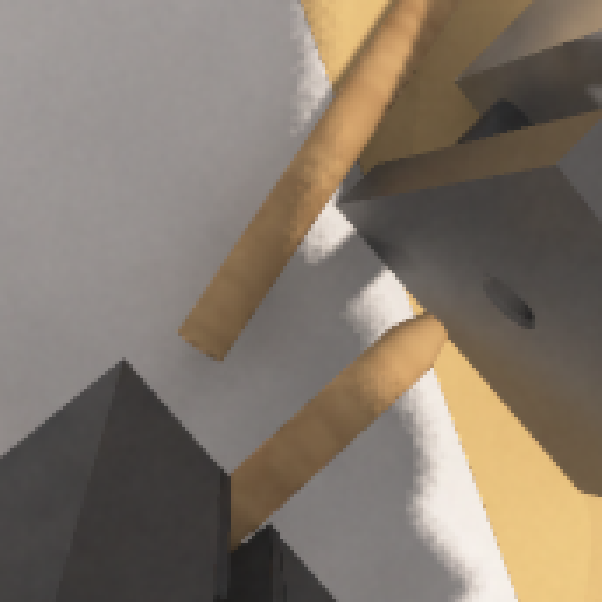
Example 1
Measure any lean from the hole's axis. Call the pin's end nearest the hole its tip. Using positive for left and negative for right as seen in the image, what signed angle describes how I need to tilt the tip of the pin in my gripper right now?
3°
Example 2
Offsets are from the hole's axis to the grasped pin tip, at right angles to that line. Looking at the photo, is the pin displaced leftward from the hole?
Yes
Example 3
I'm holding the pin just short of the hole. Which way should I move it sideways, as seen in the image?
Right.
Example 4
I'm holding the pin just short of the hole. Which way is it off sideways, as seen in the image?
Left.
